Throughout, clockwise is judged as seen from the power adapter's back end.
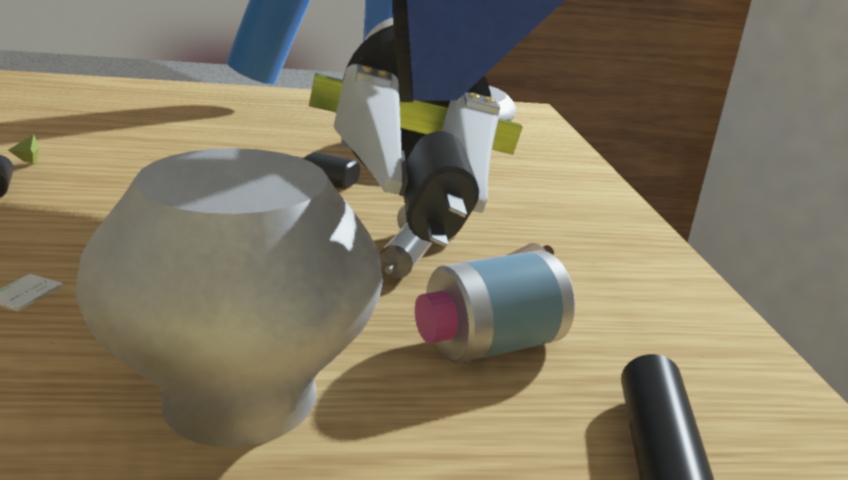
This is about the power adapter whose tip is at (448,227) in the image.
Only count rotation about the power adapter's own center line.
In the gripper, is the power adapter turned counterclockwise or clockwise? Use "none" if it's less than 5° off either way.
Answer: Counterclockwise
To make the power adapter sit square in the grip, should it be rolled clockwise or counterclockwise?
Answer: Clockwise
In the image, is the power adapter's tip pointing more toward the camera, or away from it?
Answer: Toward
